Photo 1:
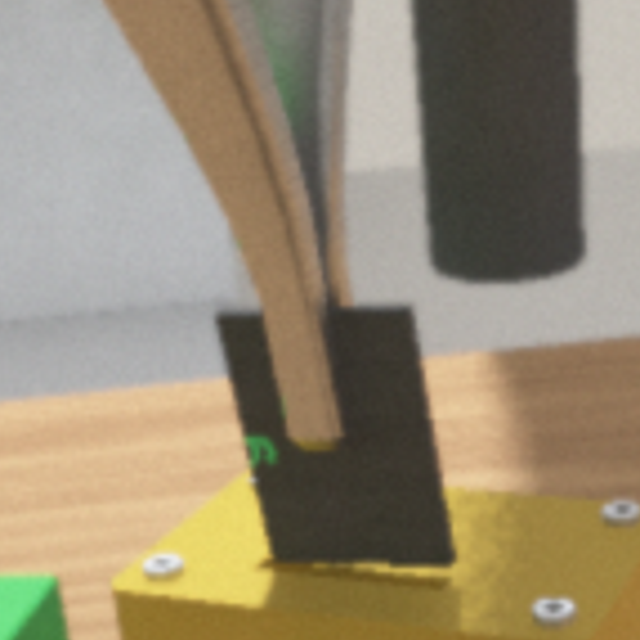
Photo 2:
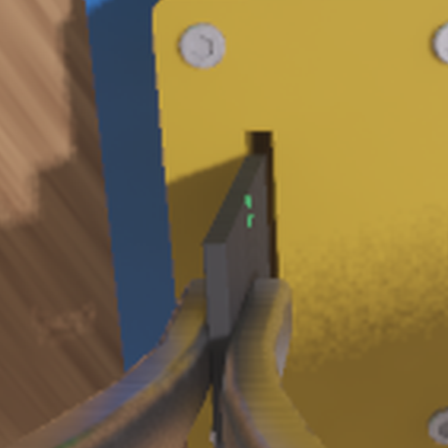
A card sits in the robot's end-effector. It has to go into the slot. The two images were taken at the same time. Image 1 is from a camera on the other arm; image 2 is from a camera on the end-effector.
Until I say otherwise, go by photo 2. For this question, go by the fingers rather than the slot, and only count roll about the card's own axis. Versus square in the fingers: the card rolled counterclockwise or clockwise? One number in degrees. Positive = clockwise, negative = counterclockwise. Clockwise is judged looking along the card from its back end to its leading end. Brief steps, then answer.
Across its leading end, its midline runs from (251, 251) to (268, 251)
Square in the fingers, that would run from (251, 251) to (268, 251)
So it's rolled about 0°
So: 0
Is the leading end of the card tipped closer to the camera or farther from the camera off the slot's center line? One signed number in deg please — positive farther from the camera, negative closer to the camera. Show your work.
If it were straight, the card would be seen about 24° from end-on
It's seen about 21° from end-on
Its back end leans 24 - 21 = 3° closer to the camera, so its leading end points farther from the camera
So: 3
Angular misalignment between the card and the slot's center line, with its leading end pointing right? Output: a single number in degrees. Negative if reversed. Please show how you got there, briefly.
Leading end at (260, 251)
30 mm back along its center line: (223, 356)
If it were straight, that would be at (246, 377)
The difference has a component of 24.5 px left
At about 10.53 px/mm, that's 24.5 / 10.53 = 2.3 mm
Its back end leans asin(2.3 / 30) = 4° that way, so its leading end points right
So: 4
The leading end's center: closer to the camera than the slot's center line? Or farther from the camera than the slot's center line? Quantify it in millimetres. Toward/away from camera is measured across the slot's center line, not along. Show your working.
Photo 2: leading end at (260, 251), slot at (263, 231)
Photo 1: leading end at (363, 562), slot at (351, 573)
Let g be the gap along the axis, d the offset away from photo 2's camera, and s the offset to the right in photo 2
s ≈ -0.1 mm
In photo 2 it looks 2.4 mm out along the axis: 0.39 g + 0.92 d = 2.4
In photo 1 it looks 1.2 mm out along the axis: 0.91 g - 0.24 d + 0.35 s = 1.2
Solving: g = 1.8 mm, d = 1.8 mm
So: Farther, 1.8 mm
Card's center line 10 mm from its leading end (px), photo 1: (347, 487)
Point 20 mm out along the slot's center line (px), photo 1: (336, 417)
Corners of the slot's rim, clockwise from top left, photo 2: (244, 132), (271, 131), (280, 324), (254, 324)
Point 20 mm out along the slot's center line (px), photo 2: (254, 305)
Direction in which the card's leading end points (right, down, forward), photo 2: [0.00, -0.33, 0.94]
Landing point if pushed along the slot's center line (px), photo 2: (260, 245)
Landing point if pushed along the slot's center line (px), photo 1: (364, 575)
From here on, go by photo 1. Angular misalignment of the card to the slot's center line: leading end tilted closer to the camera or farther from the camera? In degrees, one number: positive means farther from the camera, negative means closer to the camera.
2
